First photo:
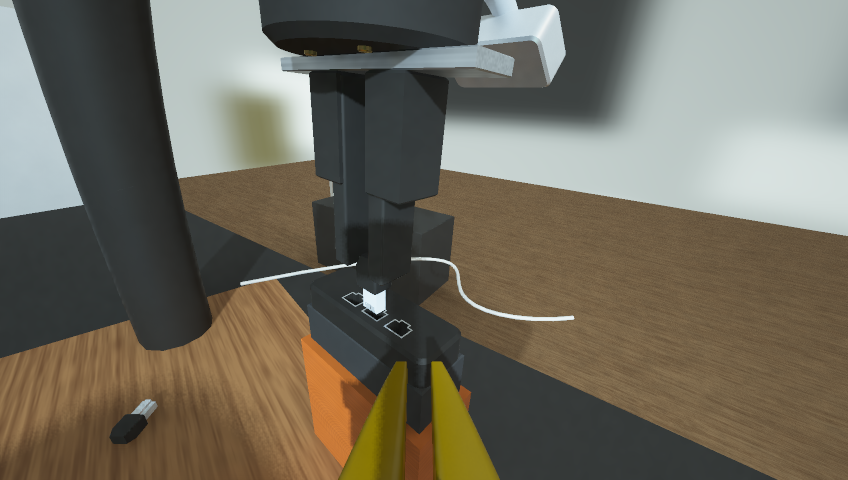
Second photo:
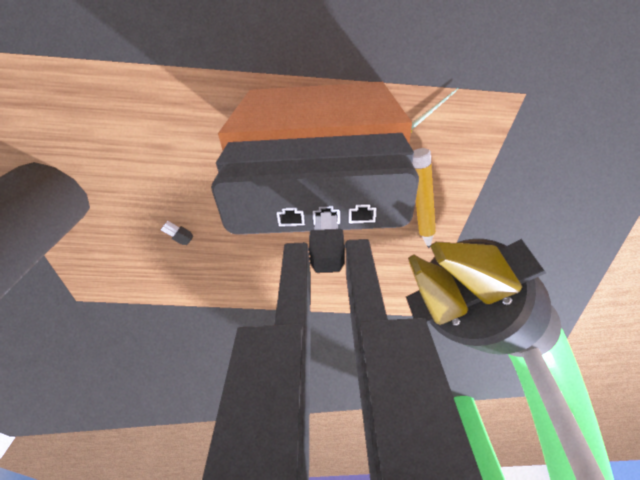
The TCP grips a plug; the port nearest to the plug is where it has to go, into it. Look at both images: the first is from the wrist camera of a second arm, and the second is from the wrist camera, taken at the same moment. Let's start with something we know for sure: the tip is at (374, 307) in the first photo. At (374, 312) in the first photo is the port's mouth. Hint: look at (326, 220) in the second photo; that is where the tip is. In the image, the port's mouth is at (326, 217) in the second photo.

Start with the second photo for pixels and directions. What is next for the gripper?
It's lined up and straight, so guide it straight in.
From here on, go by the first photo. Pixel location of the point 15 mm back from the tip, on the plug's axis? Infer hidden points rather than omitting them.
(374, 285)
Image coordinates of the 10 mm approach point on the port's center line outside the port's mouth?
(374, 298)
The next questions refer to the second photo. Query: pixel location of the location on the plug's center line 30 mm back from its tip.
(327, 259)
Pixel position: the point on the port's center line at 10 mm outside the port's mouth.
(326, 228)
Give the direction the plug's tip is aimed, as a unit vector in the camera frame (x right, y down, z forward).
[0.00, -0.64, 0.77]
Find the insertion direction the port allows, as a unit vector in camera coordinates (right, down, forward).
[0.00, -0.64, 0.77]
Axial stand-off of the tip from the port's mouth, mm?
3 mm
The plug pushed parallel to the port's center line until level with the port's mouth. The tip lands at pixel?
(326, 217)
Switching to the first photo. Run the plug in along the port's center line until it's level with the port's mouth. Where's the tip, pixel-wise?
(374, 312)
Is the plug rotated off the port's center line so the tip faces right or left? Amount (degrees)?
0°
